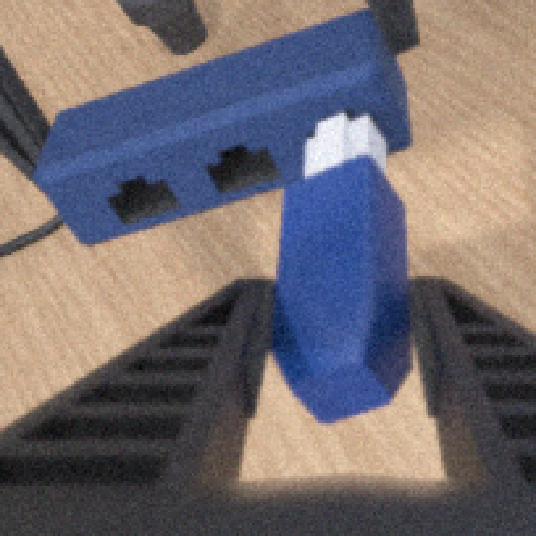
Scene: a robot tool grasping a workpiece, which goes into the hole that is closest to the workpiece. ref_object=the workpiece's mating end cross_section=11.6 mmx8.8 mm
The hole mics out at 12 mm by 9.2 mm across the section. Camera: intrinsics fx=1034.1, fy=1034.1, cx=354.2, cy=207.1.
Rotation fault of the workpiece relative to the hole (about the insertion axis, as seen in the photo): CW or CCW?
CCW

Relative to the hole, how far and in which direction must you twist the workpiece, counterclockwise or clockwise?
Twist it 8° clockwise.

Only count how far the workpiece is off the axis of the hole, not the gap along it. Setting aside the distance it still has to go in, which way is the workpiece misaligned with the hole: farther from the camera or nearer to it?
Nearer

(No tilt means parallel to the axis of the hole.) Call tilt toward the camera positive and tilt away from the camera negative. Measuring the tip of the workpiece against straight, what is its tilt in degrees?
+2°

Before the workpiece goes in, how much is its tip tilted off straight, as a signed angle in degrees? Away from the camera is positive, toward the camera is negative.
-2°

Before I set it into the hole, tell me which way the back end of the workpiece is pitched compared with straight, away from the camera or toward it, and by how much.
Away from the camera by 2°
